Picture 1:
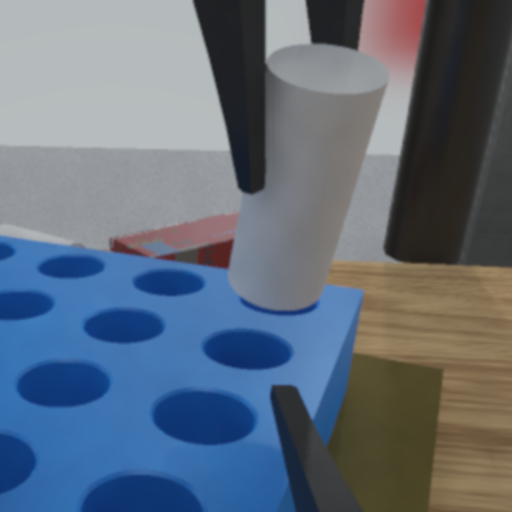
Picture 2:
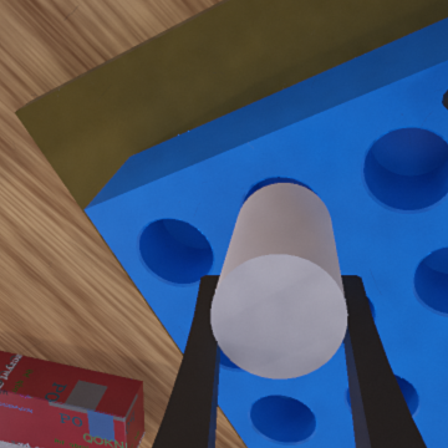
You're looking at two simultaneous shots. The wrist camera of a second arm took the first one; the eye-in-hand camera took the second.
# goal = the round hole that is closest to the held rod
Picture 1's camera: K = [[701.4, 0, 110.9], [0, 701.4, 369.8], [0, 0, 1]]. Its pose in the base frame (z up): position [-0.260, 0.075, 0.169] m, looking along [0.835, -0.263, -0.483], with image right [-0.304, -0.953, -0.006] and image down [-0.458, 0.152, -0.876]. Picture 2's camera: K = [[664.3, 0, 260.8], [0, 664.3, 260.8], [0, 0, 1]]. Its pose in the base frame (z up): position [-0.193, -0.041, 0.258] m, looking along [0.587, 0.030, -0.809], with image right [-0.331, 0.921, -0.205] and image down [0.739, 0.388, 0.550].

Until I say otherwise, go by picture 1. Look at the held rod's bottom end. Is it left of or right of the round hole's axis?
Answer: Right
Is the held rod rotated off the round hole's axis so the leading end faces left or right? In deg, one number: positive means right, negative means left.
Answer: -6
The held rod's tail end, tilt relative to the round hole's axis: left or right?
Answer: Right
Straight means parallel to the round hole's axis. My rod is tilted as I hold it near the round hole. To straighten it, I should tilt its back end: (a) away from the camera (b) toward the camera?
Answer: a
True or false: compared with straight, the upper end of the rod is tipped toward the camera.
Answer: True
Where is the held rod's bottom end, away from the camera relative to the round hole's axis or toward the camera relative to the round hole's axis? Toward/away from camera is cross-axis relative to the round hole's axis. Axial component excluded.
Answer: Toward
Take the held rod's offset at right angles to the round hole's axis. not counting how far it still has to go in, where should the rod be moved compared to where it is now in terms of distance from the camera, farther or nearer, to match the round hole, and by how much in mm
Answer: farther, 13 mm
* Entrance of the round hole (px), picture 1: [246, 347]
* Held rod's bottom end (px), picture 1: [275, 279]
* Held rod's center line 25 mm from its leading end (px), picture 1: [293, 208]
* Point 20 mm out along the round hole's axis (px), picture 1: [252, 293]
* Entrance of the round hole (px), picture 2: [282, 216]
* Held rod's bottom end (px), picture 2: [284, 229]
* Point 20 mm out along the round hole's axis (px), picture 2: [271, 246]
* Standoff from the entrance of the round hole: 30 mm
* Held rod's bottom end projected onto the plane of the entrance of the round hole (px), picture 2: [300, 183]
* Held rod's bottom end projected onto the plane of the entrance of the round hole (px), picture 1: [265, 367]
